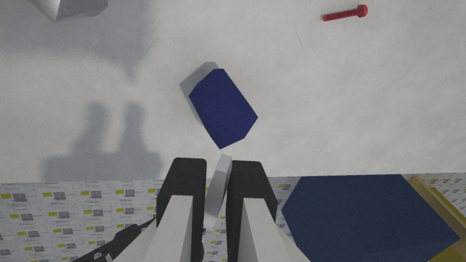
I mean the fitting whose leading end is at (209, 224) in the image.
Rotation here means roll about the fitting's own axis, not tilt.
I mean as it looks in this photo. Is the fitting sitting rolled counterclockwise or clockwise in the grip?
Clockwise

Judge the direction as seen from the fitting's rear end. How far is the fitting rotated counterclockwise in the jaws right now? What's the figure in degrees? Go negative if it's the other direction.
-16

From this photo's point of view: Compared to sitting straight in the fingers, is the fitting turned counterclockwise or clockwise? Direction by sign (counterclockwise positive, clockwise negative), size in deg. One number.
-16
